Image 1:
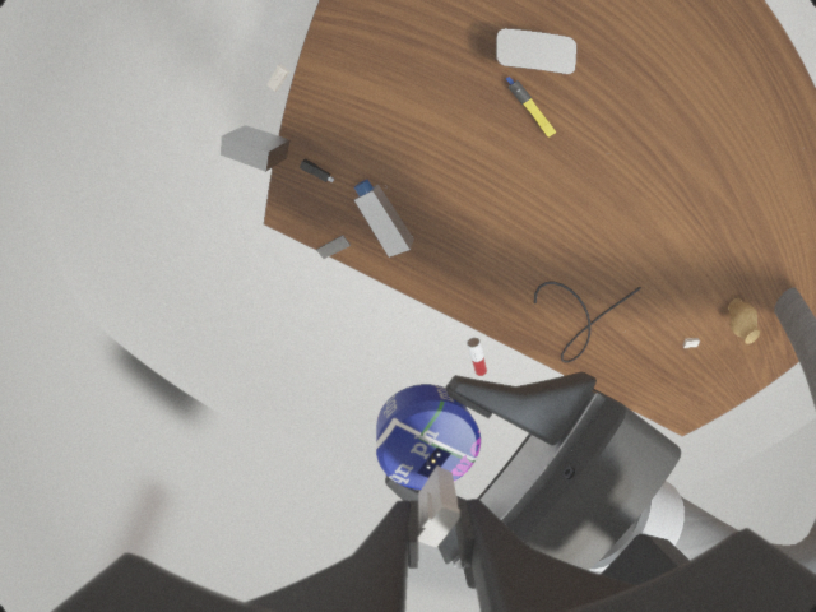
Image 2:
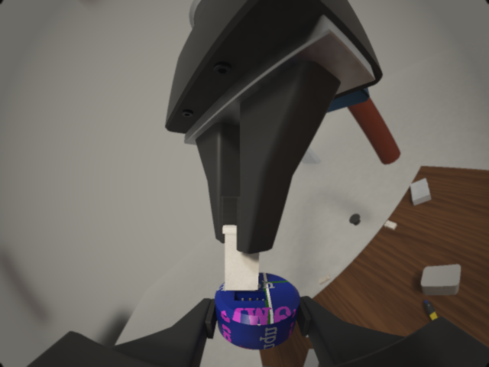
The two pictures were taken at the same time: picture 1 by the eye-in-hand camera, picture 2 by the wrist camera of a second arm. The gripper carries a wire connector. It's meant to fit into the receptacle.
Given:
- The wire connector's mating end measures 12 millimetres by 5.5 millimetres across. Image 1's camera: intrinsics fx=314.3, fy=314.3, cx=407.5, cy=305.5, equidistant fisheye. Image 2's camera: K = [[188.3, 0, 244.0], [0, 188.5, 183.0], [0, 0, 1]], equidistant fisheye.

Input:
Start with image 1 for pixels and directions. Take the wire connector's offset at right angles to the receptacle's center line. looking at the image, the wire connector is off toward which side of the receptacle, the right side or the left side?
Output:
the left side
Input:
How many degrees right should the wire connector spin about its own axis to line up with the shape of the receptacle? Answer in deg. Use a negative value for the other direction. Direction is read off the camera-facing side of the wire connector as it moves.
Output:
4
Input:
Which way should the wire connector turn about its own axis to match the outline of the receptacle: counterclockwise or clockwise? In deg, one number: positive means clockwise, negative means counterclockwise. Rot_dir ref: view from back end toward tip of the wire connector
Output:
4
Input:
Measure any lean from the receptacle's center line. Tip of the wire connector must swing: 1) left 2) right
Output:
1
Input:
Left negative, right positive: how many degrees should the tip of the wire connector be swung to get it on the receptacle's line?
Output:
-5°
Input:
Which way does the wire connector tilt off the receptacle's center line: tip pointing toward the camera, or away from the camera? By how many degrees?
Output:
Away, 7 degrees
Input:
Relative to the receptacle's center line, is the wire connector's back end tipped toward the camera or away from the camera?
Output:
Toward
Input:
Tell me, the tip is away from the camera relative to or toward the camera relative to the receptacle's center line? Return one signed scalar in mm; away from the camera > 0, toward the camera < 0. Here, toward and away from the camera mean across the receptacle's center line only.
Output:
3.7
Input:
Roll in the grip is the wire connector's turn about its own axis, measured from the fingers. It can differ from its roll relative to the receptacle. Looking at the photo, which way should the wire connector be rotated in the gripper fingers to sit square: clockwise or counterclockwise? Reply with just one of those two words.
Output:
counterclockwise
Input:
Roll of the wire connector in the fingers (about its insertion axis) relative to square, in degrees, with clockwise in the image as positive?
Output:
28°
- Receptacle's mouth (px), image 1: (434, 463)
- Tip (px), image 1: (435, 482)
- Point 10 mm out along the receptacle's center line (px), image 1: (439, 480)
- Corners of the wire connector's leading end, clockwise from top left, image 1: (437, 465), (452, 471), (433, 498), (419, 492)
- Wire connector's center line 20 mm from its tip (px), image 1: (438, 518)
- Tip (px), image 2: (241, 287)
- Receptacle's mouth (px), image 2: (250, 296)
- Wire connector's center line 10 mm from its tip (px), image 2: (241, 264)
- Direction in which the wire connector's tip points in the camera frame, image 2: [-0.02, 1.00, -0.08]
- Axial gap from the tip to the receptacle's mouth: 5.7 mm
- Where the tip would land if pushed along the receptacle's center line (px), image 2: (241, 298)
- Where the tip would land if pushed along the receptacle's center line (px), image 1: (432, 472)
